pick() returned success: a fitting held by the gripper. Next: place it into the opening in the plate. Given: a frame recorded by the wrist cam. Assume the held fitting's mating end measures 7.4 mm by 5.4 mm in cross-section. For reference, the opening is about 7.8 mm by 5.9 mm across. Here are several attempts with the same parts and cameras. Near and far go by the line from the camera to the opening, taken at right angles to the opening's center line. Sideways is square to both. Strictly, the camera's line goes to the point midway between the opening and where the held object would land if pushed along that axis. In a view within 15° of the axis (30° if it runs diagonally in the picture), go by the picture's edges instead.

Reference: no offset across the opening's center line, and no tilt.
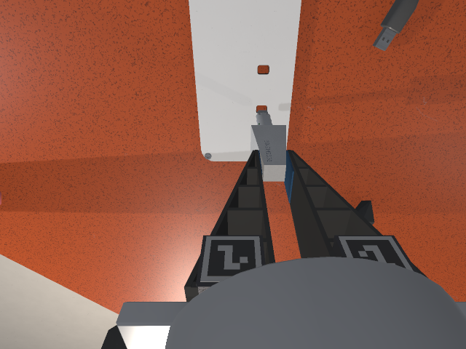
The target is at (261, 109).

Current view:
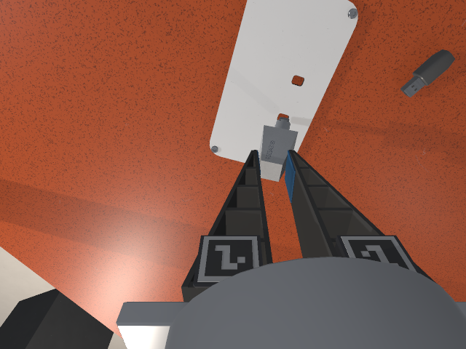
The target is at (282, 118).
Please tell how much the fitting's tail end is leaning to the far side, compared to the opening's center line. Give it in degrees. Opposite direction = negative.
-9
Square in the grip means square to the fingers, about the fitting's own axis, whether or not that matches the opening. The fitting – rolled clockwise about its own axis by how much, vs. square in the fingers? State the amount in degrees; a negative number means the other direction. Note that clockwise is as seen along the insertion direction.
7
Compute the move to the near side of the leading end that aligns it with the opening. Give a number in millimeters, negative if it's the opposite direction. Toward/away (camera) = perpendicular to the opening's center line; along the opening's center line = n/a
-0.2

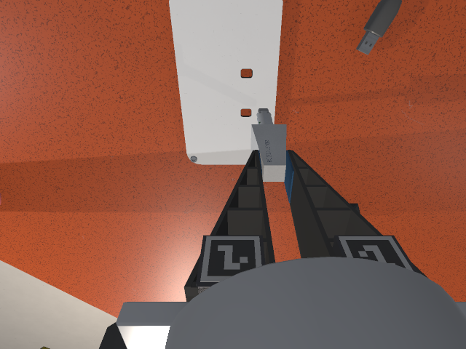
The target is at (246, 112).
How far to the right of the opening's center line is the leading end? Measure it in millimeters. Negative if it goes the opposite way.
12.8
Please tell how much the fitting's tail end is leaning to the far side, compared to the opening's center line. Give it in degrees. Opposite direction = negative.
1
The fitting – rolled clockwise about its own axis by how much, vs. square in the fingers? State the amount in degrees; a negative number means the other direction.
0
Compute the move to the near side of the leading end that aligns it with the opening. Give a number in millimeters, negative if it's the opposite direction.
-1.6

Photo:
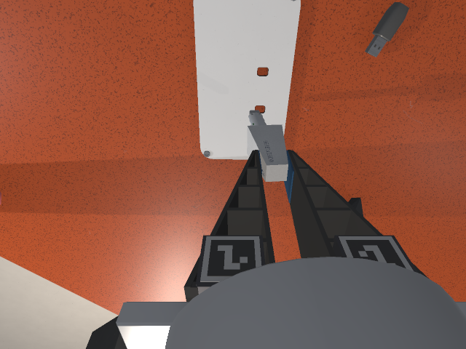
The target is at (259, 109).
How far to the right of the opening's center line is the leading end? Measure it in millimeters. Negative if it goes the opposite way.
-5.0
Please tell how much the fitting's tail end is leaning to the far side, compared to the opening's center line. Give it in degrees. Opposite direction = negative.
1
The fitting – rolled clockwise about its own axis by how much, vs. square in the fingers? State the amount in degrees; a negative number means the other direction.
0
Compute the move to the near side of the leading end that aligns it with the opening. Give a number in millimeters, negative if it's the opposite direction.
-4.9

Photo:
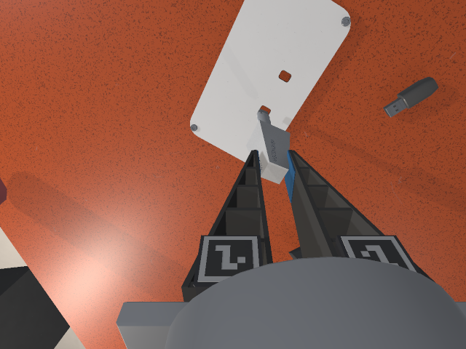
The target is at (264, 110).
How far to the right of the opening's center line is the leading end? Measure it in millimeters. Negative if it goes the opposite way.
-1.2
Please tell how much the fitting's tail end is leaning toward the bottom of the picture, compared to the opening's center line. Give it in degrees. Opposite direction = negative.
7
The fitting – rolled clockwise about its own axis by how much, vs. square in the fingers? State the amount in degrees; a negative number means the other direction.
24
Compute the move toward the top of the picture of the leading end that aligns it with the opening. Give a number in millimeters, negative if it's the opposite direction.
-0.5

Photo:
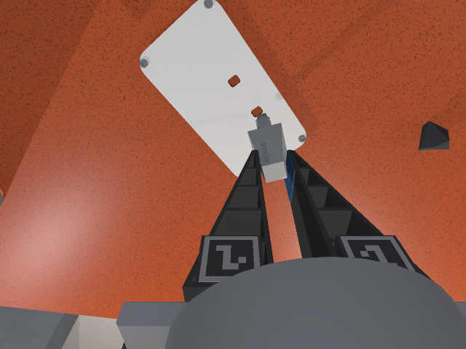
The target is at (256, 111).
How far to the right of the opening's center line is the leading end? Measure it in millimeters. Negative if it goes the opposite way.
3.1
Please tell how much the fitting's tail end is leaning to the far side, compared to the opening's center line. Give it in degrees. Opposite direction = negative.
-2
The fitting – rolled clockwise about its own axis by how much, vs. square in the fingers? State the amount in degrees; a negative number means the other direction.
-15
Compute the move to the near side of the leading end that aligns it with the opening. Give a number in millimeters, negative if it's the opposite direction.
1.3

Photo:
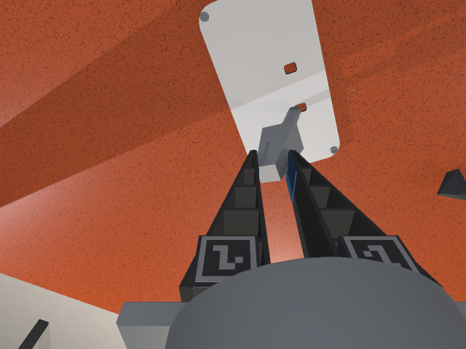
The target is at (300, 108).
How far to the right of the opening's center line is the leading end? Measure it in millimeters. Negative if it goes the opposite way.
-3.9
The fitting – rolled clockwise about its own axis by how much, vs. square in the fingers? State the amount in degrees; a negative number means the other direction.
-22

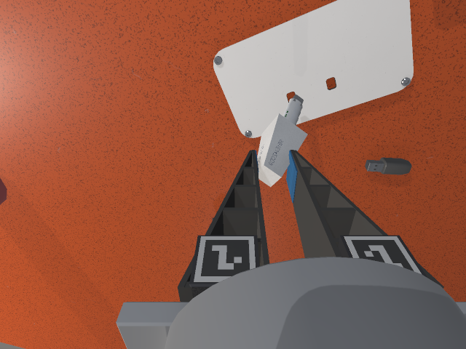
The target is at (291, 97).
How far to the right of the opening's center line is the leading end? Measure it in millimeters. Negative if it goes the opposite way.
3.6
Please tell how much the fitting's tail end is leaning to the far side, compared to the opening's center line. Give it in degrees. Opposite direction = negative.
2
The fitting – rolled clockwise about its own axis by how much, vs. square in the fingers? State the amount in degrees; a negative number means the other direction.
30
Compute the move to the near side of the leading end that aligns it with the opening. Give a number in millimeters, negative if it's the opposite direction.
-1.3
